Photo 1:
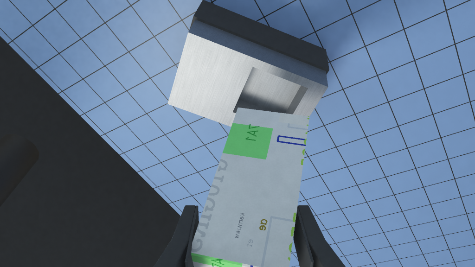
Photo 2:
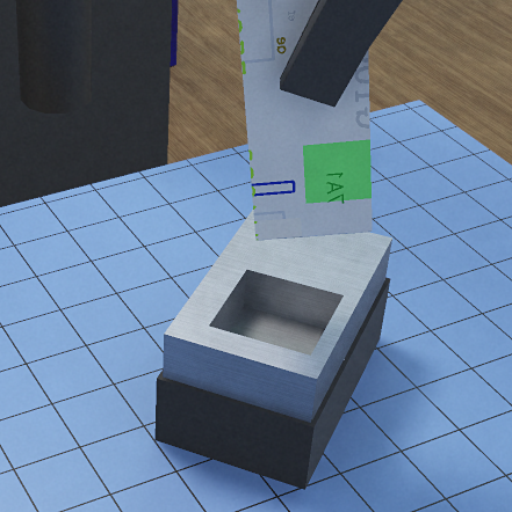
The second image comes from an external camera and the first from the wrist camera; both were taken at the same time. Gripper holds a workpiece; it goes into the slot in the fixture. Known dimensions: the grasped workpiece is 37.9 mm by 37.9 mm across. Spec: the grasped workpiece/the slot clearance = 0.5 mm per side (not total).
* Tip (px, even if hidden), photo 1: x=272, y=135
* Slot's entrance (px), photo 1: x=268, y=100
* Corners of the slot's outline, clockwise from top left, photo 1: x=252, y=66, x=308, y=88, x=283, y=130, x=232, y=112
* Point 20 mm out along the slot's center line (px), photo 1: x=267, y=118
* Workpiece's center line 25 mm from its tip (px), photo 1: x=264, y=170
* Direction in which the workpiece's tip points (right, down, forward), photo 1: [0.23, -0.72, 0.66]
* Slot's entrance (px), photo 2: x=277, y=310
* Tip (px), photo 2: x=311, y=211
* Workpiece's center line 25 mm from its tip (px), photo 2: x=307, y=144
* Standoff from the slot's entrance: 47 mm
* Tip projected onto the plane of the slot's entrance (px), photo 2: x=298, y=318
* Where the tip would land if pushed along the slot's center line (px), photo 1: x=275, y=91
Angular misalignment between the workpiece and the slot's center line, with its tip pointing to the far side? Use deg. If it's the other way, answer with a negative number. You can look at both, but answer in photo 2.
-6
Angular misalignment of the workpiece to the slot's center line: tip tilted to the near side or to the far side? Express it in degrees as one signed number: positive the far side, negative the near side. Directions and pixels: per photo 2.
-6
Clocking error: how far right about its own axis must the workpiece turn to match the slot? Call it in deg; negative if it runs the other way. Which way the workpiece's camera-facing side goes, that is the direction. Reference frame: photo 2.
-21
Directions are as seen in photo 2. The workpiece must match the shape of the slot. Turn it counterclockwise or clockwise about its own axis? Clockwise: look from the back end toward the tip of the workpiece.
Clockwise
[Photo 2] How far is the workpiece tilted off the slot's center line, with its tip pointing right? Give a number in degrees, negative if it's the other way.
9
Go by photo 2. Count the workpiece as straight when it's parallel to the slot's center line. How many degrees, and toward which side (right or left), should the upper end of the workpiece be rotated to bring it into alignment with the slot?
9° to the right
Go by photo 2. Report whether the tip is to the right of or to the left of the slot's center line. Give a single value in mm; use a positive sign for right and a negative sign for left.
8
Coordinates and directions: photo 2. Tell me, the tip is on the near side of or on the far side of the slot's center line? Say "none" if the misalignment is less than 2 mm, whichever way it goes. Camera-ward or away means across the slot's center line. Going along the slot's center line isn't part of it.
Near side
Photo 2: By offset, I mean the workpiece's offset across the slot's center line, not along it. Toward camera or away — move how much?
3 mm away from the camera.
